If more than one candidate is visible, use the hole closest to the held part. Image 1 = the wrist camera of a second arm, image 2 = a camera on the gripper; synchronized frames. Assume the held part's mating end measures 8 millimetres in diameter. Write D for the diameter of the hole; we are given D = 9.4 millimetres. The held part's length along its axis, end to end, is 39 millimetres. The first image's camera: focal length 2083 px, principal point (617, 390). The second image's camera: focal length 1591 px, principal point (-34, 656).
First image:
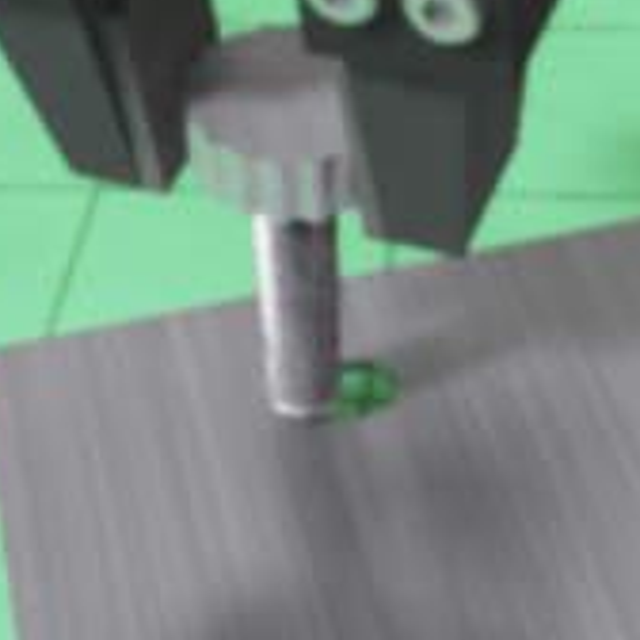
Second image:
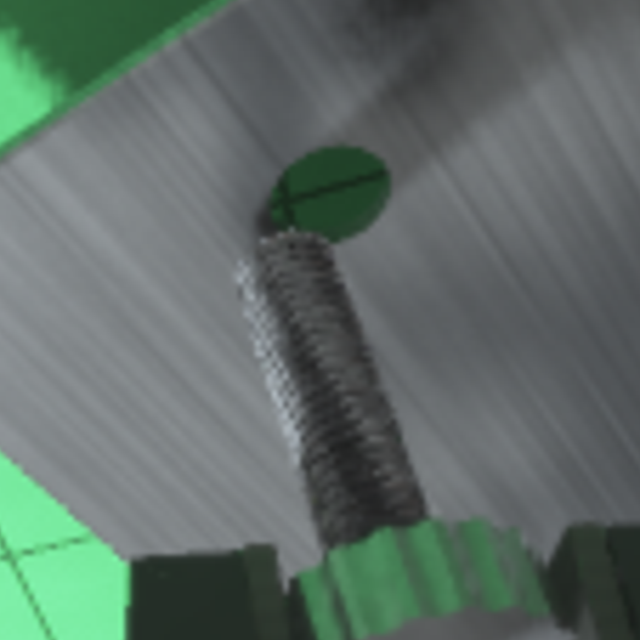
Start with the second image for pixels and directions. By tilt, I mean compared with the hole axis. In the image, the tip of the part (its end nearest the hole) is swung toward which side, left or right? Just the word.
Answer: left
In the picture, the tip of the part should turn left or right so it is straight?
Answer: right
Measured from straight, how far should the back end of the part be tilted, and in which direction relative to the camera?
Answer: 6°, toward the camera
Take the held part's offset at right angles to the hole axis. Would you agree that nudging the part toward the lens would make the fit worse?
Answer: No
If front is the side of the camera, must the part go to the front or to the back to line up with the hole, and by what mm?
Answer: To the front, 3 mm.
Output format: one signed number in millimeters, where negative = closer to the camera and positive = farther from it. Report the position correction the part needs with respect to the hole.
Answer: -3
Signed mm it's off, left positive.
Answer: 5 mm
